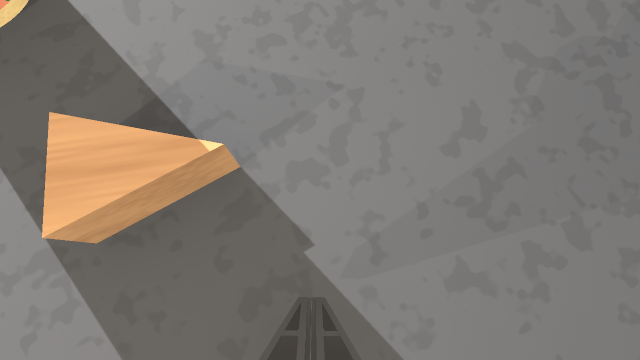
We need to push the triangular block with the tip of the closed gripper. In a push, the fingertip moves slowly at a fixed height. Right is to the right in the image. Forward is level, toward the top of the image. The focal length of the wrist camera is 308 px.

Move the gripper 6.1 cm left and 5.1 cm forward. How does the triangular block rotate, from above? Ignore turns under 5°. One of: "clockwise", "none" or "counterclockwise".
counterclockwise
